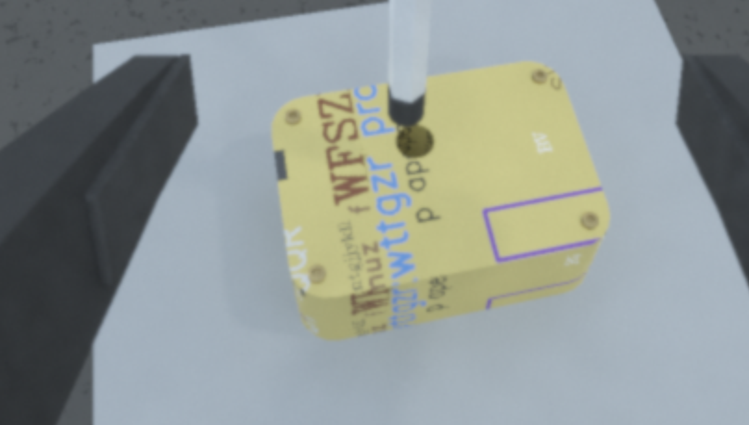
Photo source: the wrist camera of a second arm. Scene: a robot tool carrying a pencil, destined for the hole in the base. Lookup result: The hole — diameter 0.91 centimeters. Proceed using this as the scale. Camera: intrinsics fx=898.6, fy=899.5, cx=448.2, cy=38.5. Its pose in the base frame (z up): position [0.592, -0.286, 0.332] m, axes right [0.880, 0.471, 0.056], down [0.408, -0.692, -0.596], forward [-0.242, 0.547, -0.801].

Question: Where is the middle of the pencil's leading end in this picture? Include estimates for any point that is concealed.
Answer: (405, 113)
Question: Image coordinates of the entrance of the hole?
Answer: (415, 141)
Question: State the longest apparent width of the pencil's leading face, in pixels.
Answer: 27 px
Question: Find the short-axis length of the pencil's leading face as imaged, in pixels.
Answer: 23 px
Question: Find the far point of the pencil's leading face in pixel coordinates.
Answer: (406, 102)
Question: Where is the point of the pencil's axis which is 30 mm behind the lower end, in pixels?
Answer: (409, 26)
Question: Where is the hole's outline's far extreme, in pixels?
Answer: (415, 124)
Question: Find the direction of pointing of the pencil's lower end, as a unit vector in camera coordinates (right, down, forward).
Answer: [-0.06, 0.60, 0.80]
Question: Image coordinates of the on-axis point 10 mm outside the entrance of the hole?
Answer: (416, 118)
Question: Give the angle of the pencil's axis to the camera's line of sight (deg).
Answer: 32.2°
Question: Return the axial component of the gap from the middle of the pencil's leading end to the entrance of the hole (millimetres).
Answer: 22 mm
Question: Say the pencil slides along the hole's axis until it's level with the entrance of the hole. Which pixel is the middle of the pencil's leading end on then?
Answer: (404, 164)
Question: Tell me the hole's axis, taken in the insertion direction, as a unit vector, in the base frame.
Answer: [0.00, 0.00, -1.00]
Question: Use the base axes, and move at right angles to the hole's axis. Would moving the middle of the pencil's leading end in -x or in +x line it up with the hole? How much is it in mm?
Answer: -x, 1 mm
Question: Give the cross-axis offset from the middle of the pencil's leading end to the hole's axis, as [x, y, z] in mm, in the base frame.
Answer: [-0.9, 6.6, 0.0]
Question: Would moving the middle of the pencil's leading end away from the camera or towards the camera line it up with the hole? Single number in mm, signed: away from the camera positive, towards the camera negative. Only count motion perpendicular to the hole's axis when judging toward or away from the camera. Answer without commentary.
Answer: 6
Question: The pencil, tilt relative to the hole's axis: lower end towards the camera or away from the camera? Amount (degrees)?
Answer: towards, 0.3°
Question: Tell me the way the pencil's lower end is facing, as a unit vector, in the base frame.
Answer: [0.00, -0.01, -1.00]
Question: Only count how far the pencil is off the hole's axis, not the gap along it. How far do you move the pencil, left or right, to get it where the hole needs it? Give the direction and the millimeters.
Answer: 2 mm right
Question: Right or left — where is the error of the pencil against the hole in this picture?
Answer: Left
